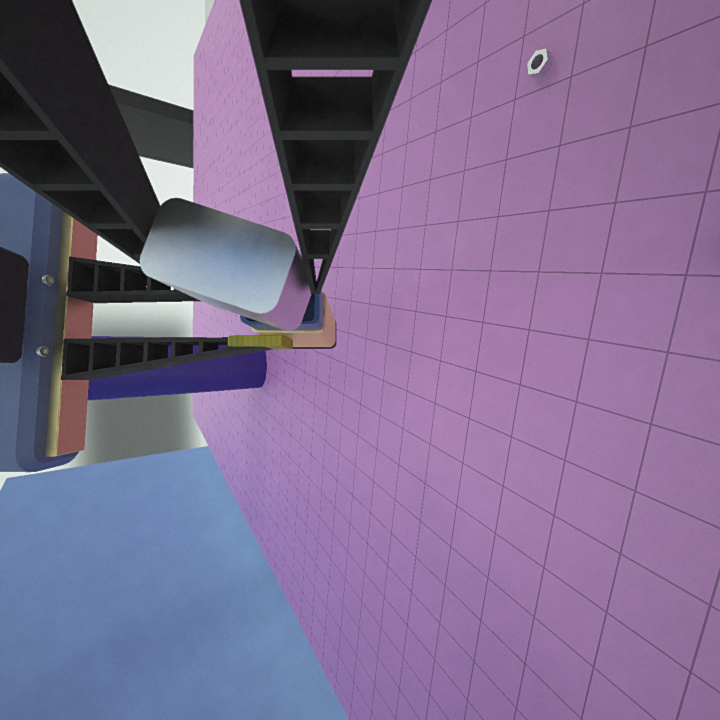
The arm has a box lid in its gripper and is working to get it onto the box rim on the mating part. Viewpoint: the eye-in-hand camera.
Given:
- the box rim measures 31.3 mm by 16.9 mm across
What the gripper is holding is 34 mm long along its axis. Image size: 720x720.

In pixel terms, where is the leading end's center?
[257, 288]
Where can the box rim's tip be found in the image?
[280, 302]
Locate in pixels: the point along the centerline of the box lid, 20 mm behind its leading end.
[237, 271]
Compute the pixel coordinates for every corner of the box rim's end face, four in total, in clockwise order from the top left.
[241, 281], [319, 281], [319, 323], [240, 323]
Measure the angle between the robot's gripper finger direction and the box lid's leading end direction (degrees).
28.1
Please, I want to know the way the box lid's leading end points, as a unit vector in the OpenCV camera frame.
[0.00, 0.07, 1.00]
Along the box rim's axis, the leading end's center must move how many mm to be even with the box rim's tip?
24 mm
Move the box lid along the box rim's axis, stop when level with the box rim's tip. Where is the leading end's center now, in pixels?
[274, 303]
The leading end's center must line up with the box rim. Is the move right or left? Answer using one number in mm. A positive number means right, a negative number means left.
2
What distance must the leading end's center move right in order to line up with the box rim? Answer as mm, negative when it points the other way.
2
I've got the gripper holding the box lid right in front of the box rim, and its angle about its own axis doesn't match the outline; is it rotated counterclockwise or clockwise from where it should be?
It's rotated 18.7° clockwise from where it should be.
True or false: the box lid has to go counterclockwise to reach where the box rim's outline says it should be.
True.
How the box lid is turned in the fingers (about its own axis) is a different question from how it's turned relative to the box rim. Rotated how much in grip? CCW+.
-18.7°
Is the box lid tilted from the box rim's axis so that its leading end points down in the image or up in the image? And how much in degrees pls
1.0° up
